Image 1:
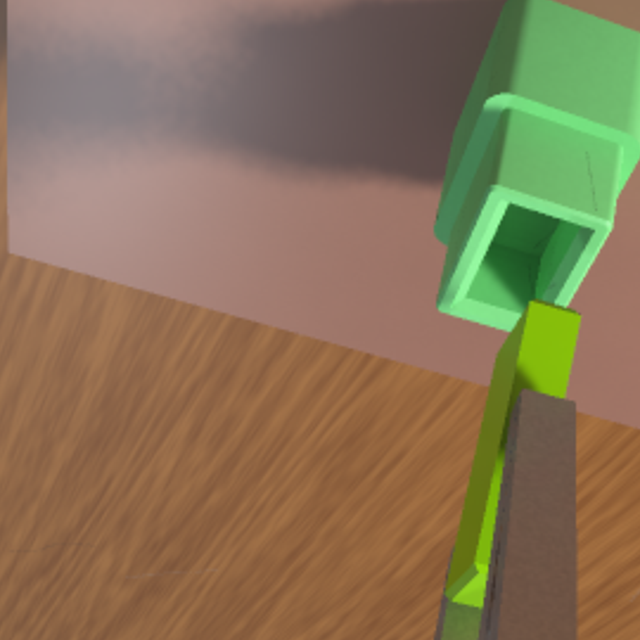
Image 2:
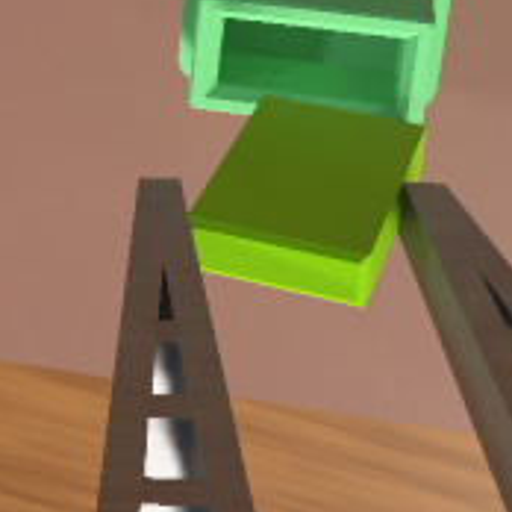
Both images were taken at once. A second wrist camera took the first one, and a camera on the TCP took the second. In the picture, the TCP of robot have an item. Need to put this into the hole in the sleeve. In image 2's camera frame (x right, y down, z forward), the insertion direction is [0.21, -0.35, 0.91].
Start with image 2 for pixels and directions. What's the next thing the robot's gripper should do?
Tilt the item's rear end 12° right, pivoting on its tip. Shift the item 3.7 mm left and 2.6 mm closer to the camera. Then push it straight in.
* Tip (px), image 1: (538, 329)
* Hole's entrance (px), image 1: (519, 270)
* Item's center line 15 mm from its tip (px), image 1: (510, 461)
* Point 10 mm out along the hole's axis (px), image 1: (506, 345)
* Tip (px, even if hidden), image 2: (343, 130)
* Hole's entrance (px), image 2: (309, 66)
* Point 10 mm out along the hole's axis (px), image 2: (306, 107)
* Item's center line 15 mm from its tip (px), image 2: (309, 195)
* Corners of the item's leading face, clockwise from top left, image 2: (272, 99), (419, 127), (415, 162), (269, 133)
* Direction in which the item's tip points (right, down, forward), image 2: [0.41, -0.32, 0.86]
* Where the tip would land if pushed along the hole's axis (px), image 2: (343, 90)
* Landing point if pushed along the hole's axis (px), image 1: (550, 257)

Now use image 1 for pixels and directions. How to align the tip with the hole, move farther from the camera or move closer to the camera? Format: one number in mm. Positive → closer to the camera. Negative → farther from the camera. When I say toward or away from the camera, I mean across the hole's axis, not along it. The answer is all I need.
-3.4
